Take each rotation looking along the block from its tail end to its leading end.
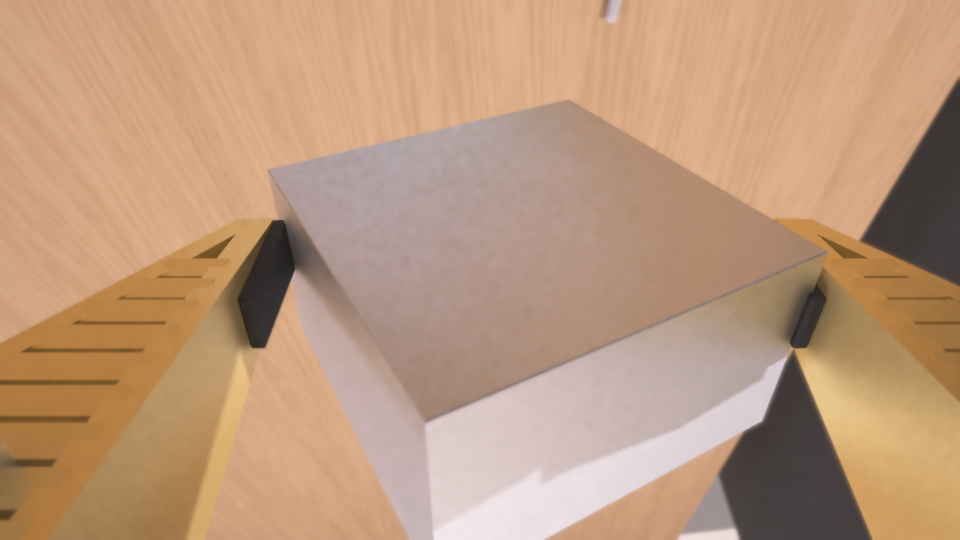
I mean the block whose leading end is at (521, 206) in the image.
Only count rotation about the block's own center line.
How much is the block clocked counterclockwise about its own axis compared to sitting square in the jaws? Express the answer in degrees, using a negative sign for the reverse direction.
-29.2
